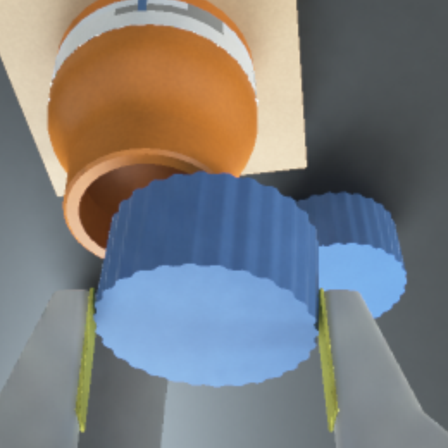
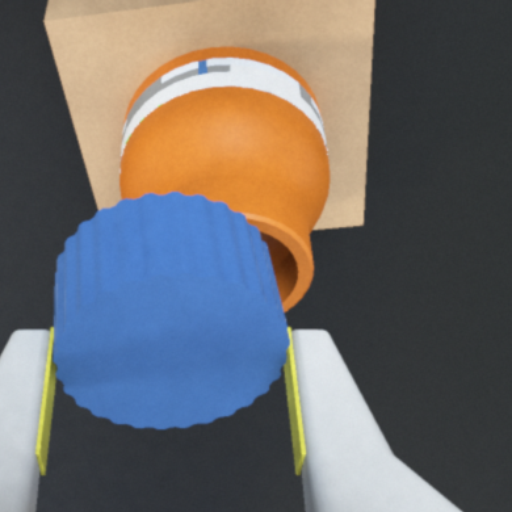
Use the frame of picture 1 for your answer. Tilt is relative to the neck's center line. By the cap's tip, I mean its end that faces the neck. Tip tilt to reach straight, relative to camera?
4° away from the camera.
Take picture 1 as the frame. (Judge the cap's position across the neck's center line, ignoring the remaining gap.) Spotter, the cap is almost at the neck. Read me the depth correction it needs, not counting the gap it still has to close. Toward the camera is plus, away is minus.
+3.2 mm
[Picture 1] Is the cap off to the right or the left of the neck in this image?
The right
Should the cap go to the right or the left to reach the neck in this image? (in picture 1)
The left
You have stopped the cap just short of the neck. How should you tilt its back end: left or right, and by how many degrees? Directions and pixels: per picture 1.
Right, 5°
